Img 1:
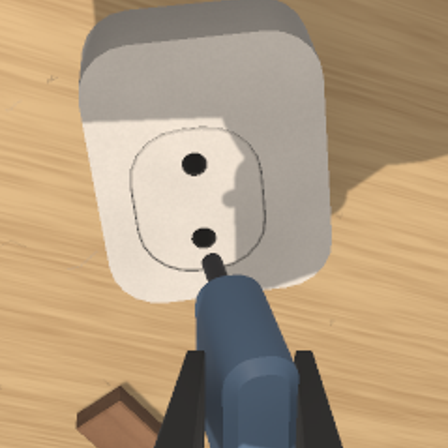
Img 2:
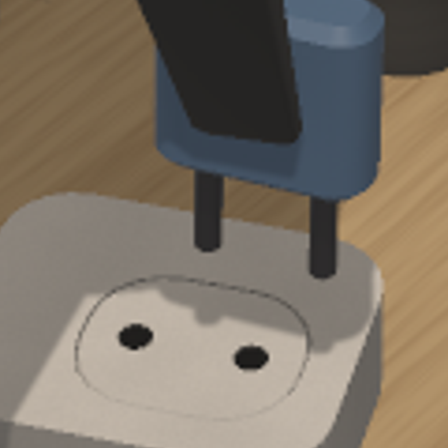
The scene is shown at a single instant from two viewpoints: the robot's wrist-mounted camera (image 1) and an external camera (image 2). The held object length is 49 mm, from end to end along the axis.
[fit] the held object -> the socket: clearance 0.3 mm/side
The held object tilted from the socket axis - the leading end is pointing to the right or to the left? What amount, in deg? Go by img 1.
Left, 7°

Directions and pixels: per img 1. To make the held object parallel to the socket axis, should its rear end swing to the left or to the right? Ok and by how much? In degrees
Left, 7°

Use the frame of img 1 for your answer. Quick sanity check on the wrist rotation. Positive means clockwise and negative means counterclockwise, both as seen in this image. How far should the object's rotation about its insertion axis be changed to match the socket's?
-5°

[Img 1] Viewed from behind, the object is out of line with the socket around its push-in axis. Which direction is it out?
Clockwise

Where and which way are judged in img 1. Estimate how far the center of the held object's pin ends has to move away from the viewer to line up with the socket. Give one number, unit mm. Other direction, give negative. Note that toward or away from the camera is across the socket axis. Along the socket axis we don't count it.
-12

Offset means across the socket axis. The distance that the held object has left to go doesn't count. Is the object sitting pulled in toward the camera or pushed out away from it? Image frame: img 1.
Pushed out away from the camera, 12 mm.

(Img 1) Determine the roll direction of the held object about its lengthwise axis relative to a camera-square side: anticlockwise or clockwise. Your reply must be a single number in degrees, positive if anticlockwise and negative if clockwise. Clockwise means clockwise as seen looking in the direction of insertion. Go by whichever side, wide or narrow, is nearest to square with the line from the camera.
-15
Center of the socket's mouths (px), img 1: [199, 202]
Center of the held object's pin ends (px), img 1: [212, 299]
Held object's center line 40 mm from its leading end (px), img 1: [252, 414]
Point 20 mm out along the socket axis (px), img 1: [204, 247]
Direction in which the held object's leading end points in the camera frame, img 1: [-0.26, -0.50, 0.83]
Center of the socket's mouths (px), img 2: [193, 347]
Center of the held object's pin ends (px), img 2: [265, 259]
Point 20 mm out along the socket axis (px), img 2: [191, 254]
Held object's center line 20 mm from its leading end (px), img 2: [267, 153]
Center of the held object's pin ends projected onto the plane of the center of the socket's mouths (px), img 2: [266, 360]
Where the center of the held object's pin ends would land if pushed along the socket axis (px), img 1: [205, 247]

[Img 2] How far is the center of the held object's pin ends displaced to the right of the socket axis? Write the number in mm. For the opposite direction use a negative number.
11

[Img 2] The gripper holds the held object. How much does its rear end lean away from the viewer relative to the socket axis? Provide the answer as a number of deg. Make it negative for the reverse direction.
7

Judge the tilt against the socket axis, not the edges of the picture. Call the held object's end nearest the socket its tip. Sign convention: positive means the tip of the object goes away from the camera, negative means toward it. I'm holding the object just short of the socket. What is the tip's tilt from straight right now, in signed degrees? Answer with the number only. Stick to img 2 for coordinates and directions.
-7
